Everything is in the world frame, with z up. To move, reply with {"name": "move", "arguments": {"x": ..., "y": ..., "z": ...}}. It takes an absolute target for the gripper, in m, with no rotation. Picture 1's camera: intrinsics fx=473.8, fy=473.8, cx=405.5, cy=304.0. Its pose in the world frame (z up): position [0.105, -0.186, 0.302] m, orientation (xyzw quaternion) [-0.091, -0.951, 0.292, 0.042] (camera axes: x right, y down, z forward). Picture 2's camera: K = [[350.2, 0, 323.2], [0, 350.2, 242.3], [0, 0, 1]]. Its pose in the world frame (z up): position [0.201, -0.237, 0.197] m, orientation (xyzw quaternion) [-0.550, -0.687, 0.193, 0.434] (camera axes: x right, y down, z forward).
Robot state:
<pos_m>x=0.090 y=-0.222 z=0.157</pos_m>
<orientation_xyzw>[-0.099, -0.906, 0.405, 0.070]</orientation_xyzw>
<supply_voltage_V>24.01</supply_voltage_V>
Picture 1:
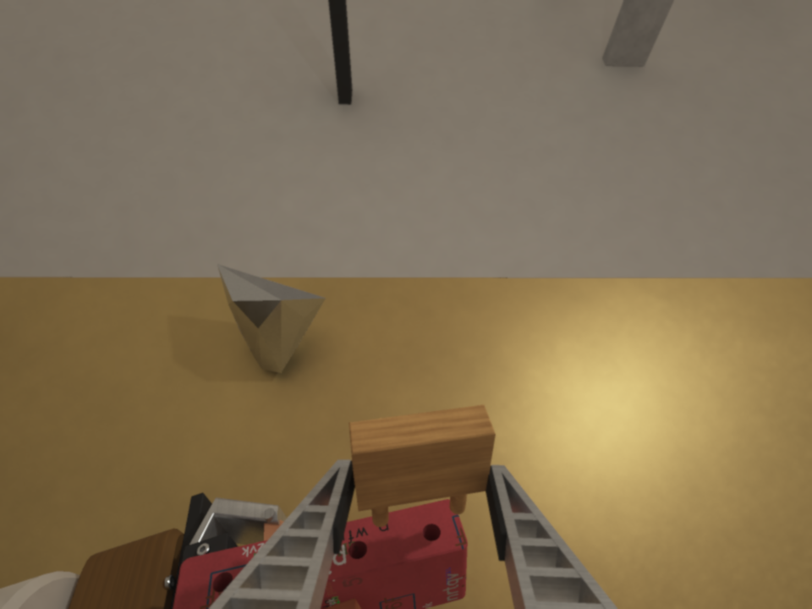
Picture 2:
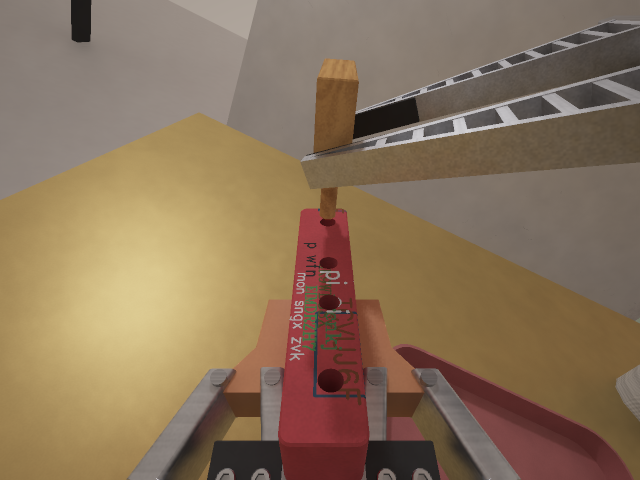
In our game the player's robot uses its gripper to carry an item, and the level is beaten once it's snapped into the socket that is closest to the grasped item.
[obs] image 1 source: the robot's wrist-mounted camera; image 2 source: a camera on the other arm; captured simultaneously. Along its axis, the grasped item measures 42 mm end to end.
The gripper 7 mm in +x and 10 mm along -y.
{"name": "move", "arguments": {"x": 0.097, "y": -0.232, "z": 0.157}}

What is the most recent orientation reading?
[-0.099, -0.906, 0.405, 0.070]

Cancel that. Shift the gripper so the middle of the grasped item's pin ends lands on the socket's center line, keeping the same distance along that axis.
{"name": "move", "arguments": {"x": 0.099, "y": -0.222, "z": 0.157}}
